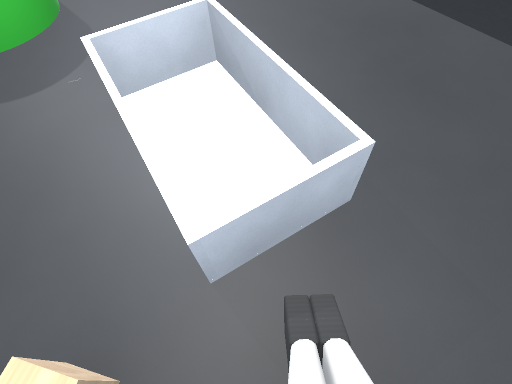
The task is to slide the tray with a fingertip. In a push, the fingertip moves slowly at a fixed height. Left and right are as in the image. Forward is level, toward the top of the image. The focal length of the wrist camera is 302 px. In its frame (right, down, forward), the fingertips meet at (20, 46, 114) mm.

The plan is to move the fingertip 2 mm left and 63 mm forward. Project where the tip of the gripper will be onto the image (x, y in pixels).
(291, 178)

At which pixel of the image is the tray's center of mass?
(211, 123)

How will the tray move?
It slides, and turns counterclockwise by about 10° (seen from above).

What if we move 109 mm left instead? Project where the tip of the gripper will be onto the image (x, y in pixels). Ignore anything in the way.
(27, 315)

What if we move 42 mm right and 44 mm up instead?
(493, 276)

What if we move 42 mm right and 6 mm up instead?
(427, 309)
